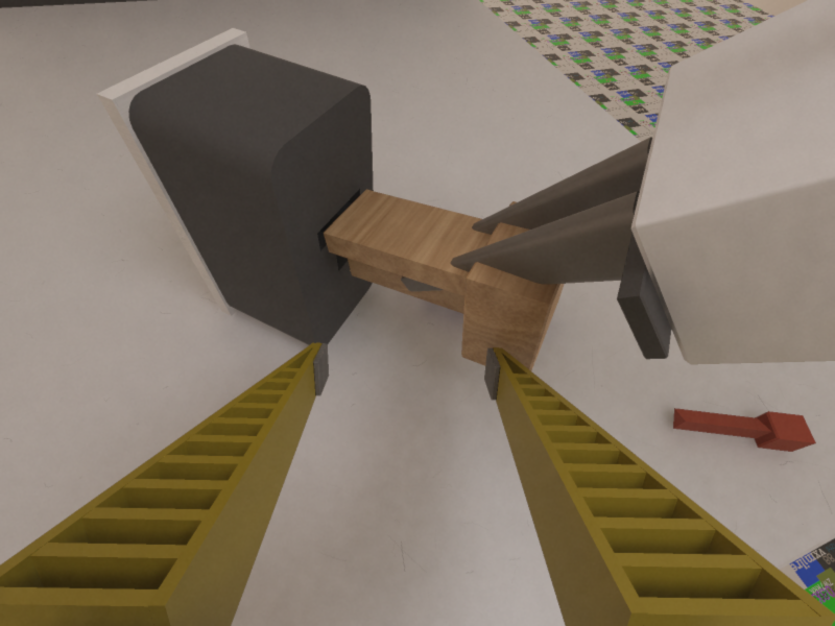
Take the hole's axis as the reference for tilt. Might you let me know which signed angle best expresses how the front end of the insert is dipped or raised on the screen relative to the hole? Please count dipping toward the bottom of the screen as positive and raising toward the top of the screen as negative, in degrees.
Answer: +4.7°

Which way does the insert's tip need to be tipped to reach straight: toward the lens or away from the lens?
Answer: Toward the lens, by 6.7°.

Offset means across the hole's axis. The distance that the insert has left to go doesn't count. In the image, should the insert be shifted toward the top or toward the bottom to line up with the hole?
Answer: Toward the bottom
